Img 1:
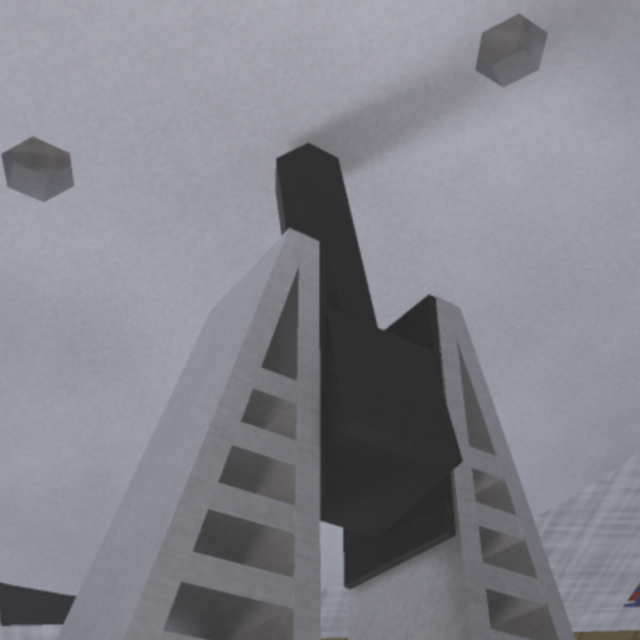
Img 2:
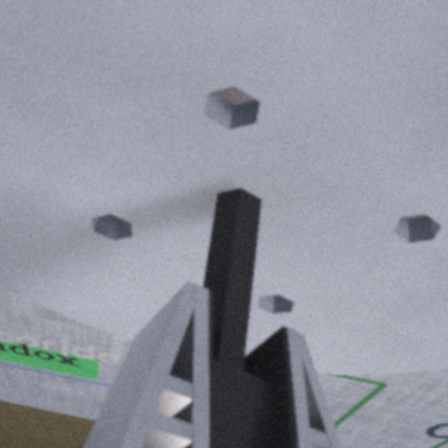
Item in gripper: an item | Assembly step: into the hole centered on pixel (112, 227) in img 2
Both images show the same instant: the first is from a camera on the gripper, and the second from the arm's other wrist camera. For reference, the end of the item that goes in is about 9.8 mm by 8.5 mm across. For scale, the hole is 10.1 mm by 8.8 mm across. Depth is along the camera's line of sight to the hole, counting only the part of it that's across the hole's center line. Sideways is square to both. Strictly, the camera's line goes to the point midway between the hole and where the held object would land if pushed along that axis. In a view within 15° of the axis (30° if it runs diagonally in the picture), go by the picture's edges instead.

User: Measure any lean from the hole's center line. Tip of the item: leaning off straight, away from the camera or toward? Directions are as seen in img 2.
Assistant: Away

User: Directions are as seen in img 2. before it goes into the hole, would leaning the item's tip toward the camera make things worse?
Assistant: no

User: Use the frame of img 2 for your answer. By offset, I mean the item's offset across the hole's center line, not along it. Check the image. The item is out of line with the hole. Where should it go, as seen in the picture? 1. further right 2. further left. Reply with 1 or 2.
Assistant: 2

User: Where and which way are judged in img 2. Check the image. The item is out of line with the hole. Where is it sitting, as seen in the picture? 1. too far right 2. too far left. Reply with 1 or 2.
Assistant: 1

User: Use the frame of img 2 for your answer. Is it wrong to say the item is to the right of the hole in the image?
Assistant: No

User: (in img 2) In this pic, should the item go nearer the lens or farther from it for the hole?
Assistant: Farther
